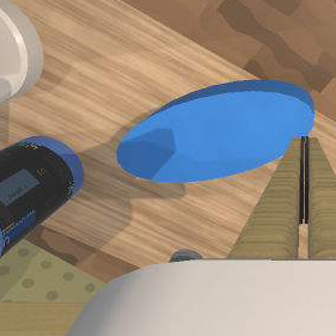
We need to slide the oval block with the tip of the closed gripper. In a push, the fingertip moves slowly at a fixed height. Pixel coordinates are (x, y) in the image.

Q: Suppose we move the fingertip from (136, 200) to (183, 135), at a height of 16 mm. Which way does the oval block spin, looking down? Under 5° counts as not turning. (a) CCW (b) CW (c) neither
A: b
